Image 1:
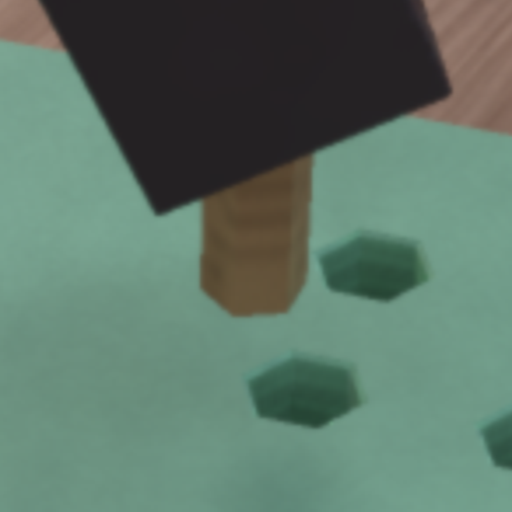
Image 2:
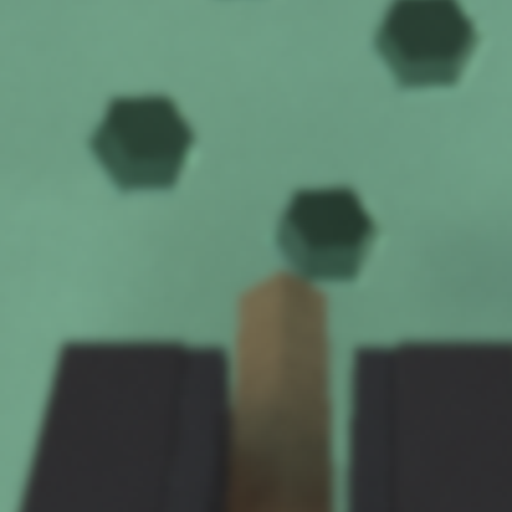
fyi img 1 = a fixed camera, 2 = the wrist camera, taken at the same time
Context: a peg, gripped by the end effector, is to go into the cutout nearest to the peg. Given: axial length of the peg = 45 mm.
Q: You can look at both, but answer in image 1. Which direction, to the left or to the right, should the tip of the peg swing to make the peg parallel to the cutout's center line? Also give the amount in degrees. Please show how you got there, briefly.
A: Tip at (253, 285)
10 mm back along its center line: (258, 165)
If it were straight, that would be at (253, 158)
The difference has a component of 4.7 px to the right
At about 15.82 px/mm, that's 4.7 / 15.82 = 0.3 mm
Its tail end leans asin(0.3 / 10) = 2° that way, so its tip points to the left
=> Right, 2°
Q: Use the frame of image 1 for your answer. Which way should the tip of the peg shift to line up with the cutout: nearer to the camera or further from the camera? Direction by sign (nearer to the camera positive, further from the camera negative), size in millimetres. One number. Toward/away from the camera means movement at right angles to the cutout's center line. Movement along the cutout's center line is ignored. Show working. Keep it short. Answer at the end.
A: Image 1: tip at (253, 285), cutout at (304, 388)
Image 2: tip at (282, 319), cutout at (326, 237)
Let g be the gap along the axis, d the offset away from image 1's camera, and s the offset to the right in image 1
s ≈ -3.3 mm
In image 1 it looks 6.7 mm out along the axis: 0.79 g + 0.61 d = 6.7
In image 2 it looks -2.1 mm across the axis (right is positive): -1.0 d - 0.01 s = -2.1
Solving: g = 6.8 mm, d = 2.1 mm
=> 2.1
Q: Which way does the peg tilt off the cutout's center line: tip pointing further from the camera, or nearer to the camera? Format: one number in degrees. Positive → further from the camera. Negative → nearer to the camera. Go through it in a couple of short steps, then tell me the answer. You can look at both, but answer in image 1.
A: Tip at (253, 285)
10 mm back along its center line: (258, 165)
If it were straight, that would be at (253, 158)
The difference has a component of 6.8 px nearer to the camera
At about 8.88 px/mm, that's 6.8 / 8.88 = 0.8 mm
Its tail end leans asin(0.8 / 10) = 5° that way, so its tip points further from the camera
=> 5
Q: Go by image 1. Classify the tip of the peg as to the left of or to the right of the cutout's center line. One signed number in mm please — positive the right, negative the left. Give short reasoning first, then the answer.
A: Tip at (253, 285), cutout at (304, 388)
Gap along the axis ≈ 6.9 mm
Pushed straight in, it lands at (253, 369)
Its miss has a component of 50.7 px to the left
Scale that way ≈ 15.25 px/mm
Offset = 50.7 / 15.25 = 3.3 mm
=> -3.3
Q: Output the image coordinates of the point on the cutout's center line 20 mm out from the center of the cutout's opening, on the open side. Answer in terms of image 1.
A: (306, 136)
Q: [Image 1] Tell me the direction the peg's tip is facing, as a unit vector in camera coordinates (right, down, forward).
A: [-0.02, 0.73, 0.68]
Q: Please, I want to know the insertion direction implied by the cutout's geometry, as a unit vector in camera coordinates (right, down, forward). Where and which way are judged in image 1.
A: [0.01, 0.78, 0.62]
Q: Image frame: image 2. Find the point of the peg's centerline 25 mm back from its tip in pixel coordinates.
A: (282, 494)
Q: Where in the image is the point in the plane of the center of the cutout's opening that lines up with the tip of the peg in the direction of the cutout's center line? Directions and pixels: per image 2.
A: (290, 277)
